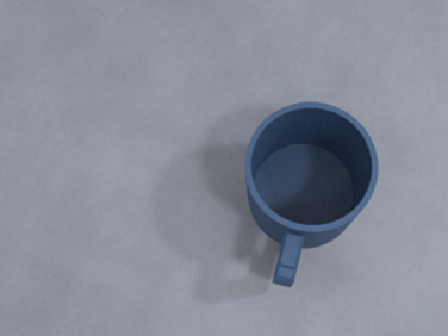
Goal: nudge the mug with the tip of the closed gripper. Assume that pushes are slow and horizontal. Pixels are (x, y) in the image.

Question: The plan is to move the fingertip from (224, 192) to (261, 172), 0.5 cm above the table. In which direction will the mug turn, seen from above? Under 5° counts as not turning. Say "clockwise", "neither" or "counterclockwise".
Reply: clockwise
